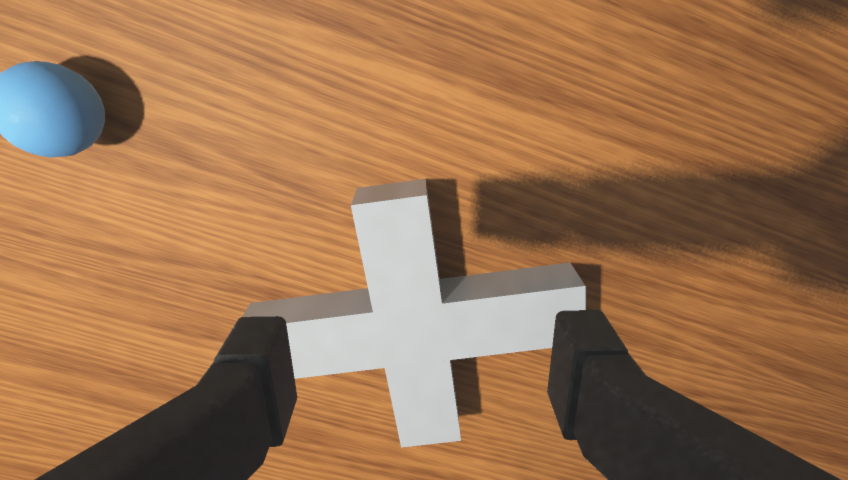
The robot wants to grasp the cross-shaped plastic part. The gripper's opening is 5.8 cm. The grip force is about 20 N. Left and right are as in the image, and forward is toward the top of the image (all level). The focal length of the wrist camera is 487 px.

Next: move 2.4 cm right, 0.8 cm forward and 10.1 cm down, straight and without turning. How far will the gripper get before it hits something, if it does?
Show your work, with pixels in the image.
Path of the gripper's tip: [421, 357] to [477, 186]
Height above the table: 10.4 cm to 0.3 cm
After 8.6 cm, a finger hits the cross-shaped plastic part at [369, 232].
Answer: About 8.6 cm

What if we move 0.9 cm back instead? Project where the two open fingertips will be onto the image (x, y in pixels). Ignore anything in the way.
[296, 390] and [546, 385]

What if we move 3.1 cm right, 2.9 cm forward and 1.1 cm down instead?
[429, 220] and [688, 215]

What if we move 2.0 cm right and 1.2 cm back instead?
[381, 400] and [628, 395]

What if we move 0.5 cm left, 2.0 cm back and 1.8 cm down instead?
[297, 377] and [509, 373]

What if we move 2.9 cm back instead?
[305, 455] and [538, 450]

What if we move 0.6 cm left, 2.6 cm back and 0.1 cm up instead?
[277, 448] and [516, 443]

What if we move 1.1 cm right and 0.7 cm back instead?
[344, 383] and [595, 378]
